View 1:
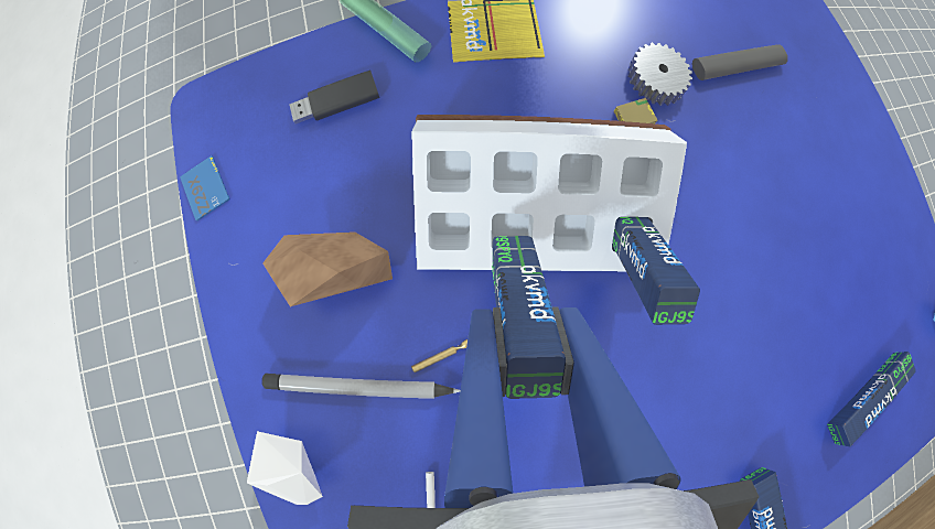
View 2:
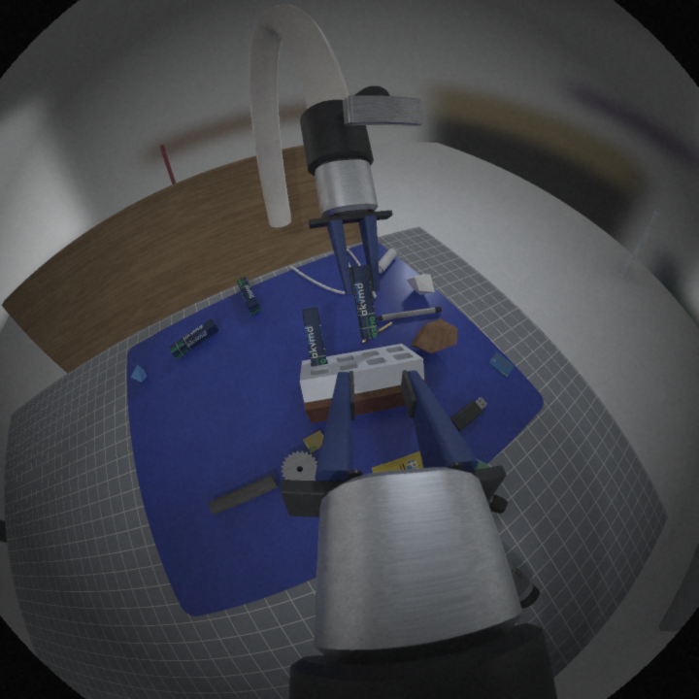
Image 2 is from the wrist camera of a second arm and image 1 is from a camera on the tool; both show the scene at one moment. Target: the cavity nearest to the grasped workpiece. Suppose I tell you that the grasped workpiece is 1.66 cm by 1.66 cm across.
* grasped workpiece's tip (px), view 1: [512, 253]
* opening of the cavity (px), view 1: [512, 232]
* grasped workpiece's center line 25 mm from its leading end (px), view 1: [518, 285]
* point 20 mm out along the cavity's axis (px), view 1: [515, 253]
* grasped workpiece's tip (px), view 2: [369, 336]
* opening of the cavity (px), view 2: [370, 353]
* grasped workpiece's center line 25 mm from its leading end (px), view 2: [365, 313]
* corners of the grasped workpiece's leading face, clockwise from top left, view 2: [360, 336], [374, 333], [378, 336], [363, 339]
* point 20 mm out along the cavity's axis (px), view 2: [368, 336]
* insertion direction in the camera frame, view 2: [0.14, 0.96, 0.25]
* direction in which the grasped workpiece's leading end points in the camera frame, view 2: [0.16, 0.96, 0.25]
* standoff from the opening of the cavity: 19.5 mm
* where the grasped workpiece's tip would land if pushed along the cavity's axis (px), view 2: [371, 353]
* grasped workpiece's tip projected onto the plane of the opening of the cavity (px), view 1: [509, 233]
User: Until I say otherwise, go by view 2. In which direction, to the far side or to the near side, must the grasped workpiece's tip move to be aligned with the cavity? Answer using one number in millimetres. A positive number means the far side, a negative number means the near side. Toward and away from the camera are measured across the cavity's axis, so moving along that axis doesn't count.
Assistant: -0.7
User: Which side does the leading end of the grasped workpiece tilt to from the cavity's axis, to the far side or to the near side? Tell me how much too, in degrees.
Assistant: far side, 0.2°
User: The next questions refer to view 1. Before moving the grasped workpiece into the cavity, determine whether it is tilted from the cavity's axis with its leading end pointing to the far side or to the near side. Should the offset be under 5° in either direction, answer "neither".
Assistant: neither
